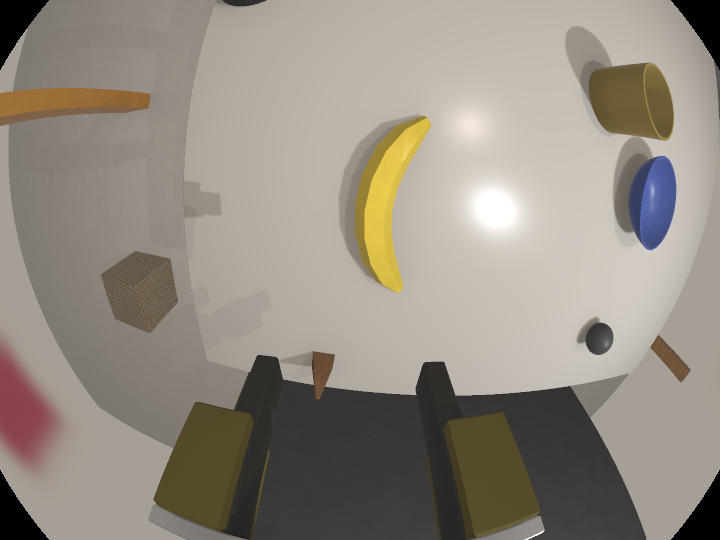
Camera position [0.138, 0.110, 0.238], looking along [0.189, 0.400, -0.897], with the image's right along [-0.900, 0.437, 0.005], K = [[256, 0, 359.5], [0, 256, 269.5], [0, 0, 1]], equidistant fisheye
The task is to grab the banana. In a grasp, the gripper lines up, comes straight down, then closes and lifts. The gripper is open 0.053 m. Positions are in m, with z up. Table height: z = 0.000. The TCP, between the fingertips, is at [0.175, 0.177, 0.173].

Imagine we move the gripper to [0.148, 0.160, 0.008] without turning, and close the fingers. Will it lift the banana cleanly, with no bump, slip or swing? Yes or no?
Yes

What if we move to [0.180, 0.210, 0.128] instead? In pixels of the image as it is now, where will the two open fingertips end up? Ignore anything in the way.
[324, 350] and [412, 351]

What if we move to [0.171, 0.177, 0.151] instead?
[299, 332] and [416, 336]

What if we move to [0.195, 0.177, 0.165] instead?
[251, 366] and [370, 375]

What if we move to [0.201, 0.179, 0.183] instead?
[232, 401] and [359, 415]
